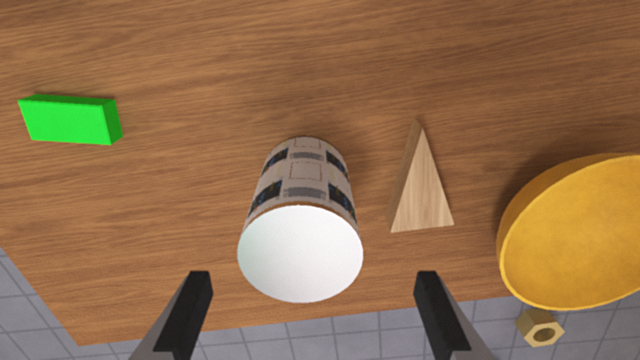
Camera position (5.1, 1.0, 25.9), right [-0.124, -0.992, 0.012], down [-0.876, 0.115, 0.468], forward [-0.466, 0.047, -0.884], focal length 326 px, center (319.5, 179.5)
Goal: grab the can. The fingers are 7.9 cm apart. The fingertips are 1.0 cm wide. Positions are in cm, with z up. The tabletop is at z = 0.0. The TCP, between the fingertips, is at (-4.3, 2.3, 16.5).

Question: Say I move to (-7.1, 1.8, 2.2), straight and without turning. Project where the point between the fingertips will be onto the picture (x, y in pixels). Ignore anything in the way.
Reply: (324, 176)

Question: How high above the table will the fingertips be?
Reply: 2.2 cm

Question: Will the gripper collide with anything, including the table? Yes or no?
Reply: Yes
